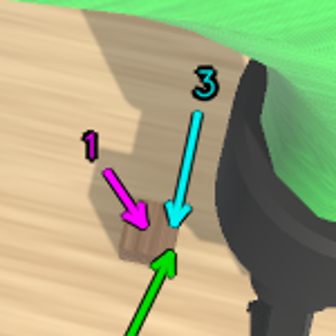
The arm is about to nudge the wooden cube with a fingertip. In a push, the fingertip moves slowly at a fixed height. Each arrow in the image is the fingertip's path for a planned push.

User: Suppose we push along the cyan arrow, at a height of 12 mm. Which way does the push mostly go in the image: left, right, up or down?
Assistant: down

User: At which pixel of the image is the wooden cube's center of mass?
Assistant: (150, 234)

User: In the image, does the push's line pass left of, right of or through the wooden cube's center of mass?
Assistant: Right of it

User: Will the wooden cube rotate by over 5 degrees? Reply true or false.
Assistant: true
